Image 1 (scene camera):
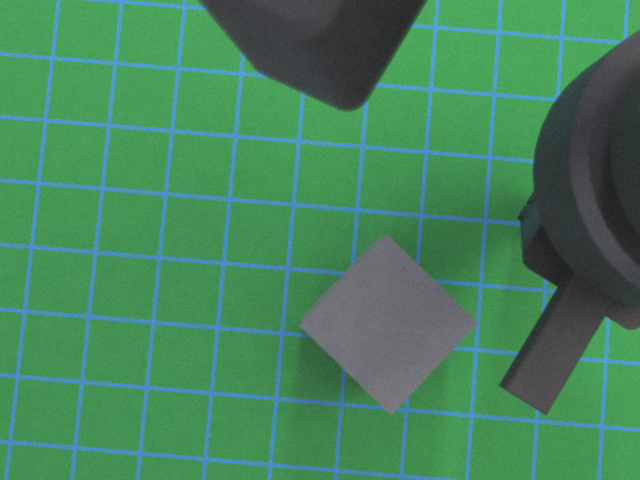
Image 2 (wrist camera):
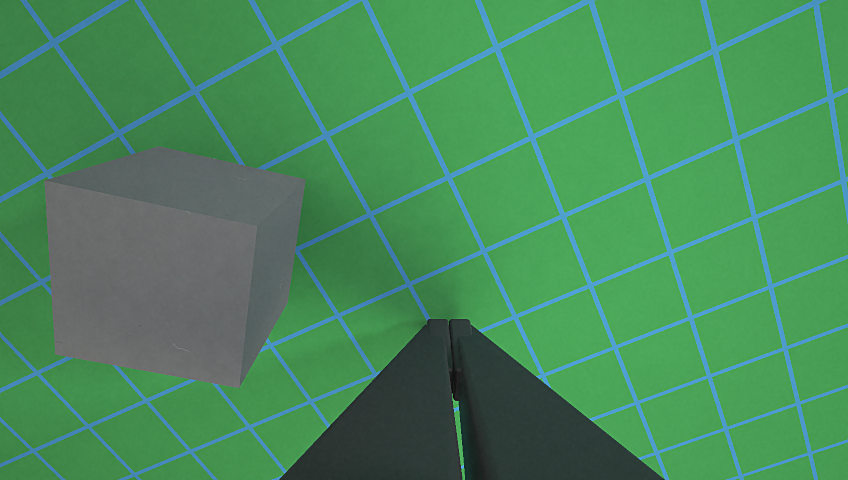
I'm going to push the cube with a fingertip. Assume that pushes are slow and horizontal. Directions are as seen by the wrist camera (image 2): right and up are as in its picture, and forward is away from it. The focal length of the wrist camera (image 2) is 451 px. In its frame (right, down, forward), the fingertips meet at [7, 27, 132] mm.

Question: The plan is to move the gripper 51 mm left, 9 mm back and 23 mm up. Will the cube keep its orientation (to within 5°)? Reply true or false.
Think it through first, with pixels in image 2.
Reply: The push goes from [448, 332] to [264, 255].
In image 2, it goes mostly left.
The center of mass is at [195, 256]. Projected to the push's height, it's at [219, 236].
The push's line passes through the center of mass.
Pushing left, through the center of mass, slides it with almost no turn.
Answer: true
